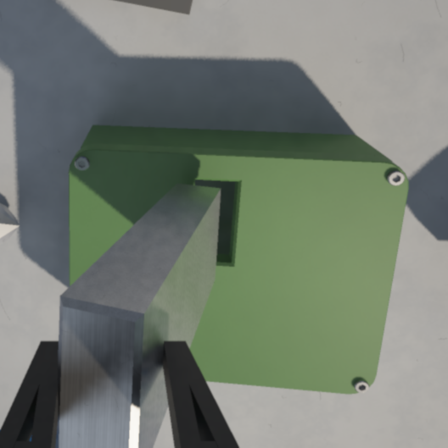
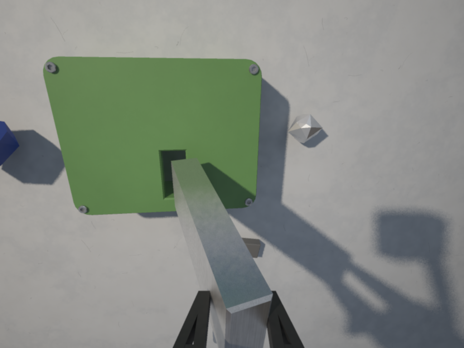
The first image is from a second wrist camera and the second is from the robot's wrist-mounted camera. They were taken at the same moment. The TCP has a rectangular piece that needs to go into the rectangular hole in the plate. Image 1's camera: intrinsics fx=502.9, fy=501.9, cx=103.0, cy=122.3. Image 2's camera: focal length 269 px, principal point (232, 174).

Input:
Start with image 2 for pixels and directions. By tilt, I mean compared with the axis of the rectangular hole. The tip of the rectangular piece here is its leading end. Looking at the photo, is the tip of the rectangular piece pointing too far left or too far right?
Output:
It's pointing too far left.
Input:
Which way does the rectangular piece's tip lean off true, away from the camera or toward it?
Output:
Toward
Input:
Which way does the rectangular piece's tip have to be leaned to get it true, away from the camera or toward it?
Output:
Away
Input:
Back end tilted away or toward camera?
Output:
away
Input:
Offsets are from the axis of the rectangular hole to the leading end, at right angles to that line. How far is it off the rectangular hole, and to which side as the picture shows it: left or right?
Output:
7 mm to the right
